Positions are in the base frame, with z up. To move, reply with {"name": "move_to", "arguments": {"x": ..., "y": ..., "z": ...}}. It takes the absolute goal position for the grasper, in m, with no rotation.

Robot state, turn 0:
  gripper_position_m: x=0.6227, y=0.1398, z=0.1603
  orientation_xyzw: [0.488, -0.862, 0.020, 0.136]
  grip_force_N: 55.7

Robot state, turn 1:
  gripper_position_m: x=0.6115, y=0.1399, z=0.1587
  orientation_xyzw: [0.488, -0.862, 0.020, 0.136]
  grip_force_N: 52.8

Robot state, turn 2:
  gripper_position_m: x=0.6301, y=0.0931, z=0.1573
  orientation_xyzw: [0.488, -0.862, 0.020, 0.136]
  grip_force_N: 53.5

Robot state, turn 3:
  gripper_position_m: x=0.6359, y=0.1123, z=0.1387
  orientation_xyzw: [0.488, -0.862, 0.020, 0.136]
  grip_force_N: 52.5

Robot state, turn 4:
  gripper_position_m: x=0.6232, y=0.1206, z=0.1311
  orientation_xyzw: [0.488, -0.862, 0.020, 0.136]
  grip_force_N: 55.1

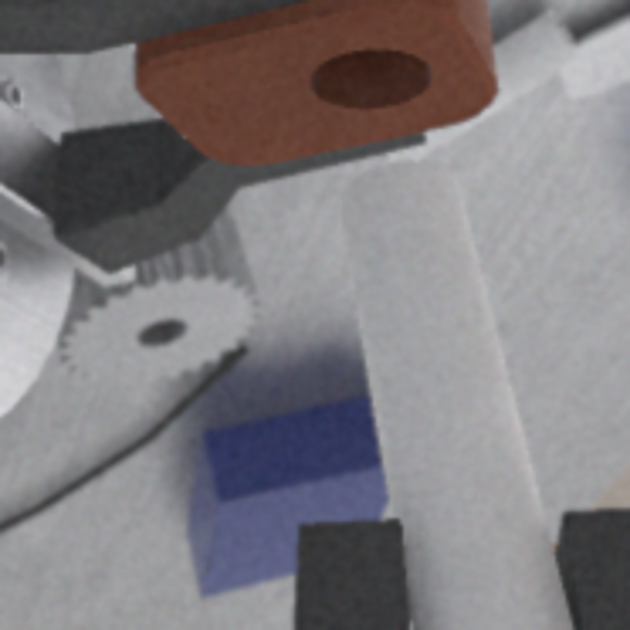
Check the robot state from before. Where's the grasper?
x=0.6232, y=0.1206, z=0.1311
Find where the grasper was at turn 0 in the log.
x=0.6227, y=0.1398, z=0.1603
